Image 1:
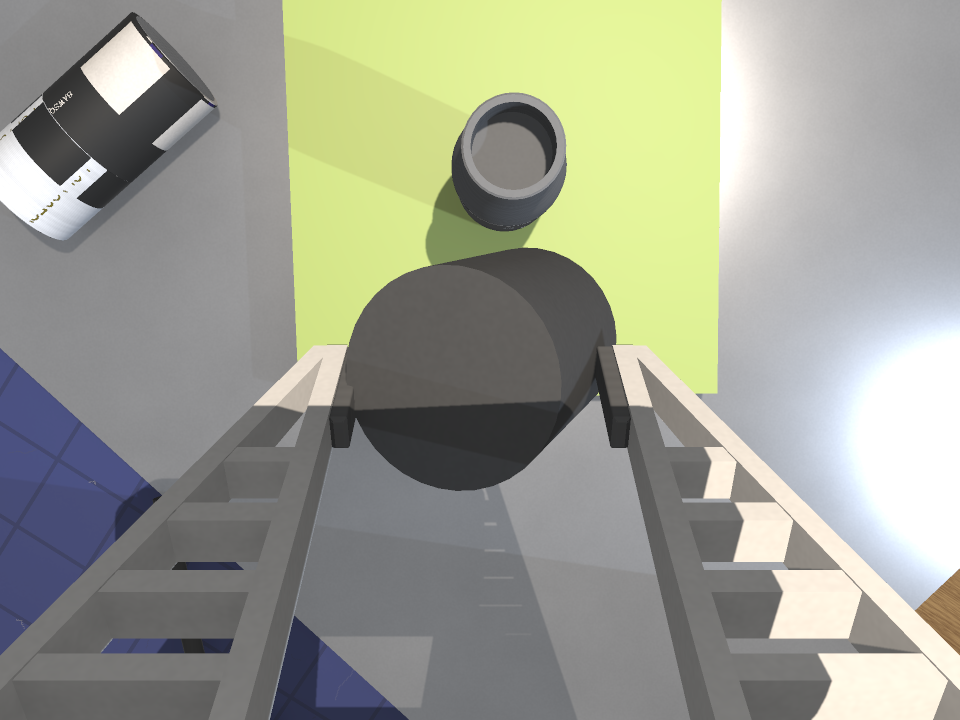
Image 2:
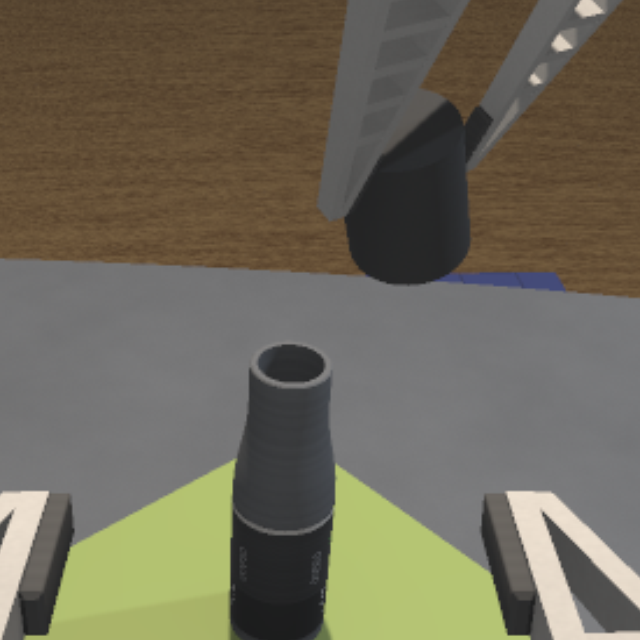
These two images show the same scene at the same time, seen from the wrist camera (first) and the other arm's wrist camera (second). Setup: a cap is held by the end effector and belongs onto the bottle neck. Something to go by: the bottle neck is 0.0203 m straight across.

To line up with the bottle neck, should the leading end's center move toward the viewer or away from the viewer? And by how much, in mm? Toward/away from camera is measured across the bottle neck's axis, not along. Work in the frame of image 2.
Away, 21.9 mm

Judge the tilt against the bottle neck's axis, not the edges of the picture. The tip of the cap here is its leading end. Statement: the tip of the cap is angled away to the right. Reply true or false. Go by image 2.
true

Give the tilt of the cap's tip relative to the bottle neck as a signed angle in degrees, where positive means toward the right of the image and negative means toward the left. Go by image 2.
+10°

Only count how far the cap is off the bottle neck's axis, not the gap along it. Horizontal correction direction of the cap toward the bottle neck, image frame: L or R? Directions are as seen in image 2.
L

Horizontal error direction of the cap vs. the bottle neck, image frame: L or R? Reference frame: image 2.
R

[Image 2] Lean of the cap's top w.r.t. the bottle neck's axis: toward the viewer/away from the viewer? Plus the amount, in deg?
Toward, 17°

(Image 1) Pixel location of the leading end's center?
(528, 336)

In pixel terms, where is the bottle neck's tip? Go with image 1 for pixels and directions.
(513, 146)

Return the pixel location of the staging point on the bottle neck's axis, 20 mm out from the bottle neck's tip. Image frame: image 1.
(517, 131)

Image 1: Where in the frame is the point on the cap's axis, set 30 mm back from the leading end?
(453, 378)

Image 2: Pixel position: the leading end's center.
(409, 242)

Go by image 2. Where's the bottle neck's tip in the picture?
(291, 363)

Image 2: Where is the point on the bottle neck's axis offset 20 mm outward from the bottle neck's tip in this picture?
(295, 293)

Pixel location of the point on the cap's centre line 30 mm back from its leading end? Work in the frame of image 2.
(397, 132)

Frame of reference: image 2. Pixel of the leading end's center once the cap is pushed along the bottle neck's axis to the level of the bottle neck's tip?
(388, 426)

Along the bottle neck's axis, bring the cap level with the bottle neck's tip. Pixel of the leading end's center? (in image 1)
(516, 315)

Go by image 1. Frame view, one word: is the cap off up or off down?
down
